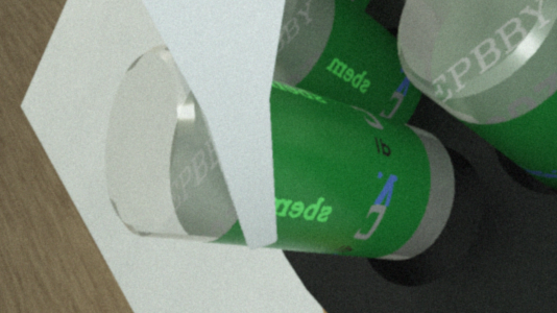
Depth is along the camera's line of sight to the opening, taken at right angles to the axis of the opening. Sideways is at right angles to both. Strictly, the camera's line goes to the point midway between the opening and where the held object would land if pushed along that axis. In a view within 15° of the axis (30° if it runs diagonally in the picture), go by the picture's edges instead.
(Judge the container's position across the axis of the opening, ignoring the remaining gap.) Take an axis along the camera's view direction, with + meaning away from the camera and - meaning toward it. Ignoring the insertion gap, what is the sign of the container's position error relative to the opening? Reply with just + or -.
-
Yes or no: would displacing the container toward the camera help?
No
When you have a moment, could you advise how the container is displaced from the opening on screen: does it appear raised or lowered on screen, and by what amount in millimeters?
Raised, 4 mm
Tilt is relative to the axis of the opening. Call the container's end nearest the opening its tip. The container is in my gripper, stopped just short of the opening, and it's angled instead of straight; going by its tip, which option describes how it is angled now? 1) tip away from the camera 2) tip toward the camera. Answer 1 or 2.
2
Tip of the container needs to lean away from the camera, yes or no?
Yes
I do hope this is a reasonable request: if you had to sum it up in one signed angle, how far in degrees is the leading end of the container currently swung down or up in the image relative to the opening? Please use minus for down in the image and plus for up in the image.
+10°
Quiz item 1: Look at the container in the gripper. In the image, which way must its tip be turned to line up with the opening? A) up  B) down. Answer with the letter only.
B
